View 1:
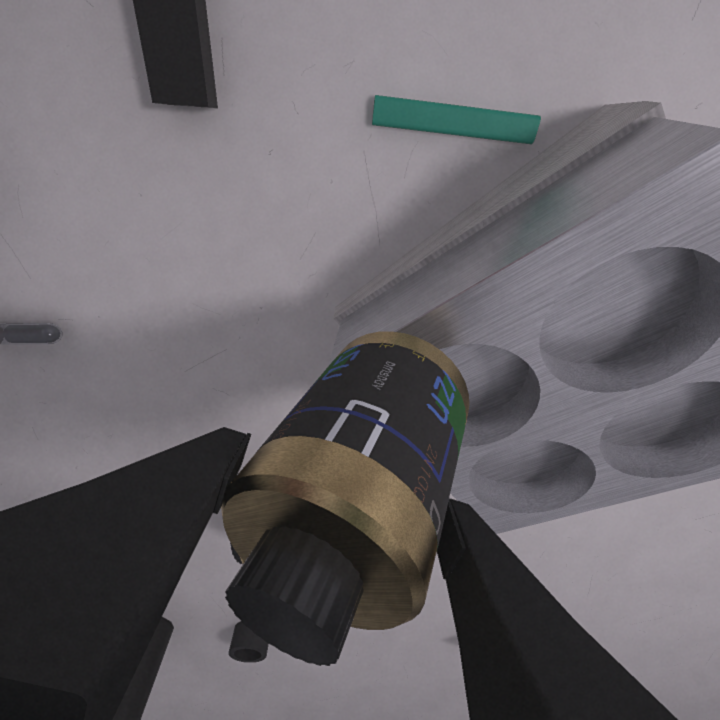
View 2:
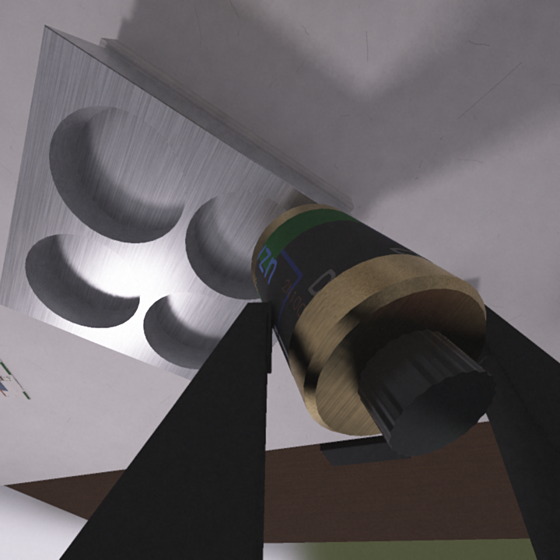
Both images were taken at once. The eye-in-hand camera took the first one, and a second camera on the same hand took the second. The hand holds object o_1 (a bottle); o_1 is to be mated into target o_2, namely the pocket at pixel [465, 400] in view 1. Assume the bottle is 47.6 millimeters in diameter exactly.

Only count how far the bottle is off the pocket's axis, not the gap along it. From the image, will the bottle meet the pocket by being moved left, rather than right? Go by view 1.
No
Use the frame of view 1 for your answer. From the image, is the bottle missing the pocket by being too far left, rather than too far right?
Yes
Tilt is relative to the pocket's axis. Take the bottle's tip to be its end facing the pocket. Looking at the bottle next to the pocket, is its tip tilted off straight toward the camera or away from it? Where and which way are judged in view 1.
Its tip is tilted off away from the camera.
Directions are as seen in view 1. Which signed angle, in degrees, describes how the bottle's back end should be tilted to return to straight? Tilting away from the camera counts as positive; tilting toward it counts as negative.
+6.9°
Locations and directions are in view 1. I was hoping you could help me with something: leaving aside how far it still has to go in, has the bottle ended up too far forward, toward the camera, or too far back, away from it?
forward
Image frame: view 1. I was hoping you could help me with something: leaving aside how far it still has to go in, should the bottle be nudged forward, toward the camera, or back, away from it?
back
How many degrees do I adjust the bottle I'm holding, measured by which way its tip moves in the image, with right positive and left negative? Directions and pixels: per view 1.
-14.2°
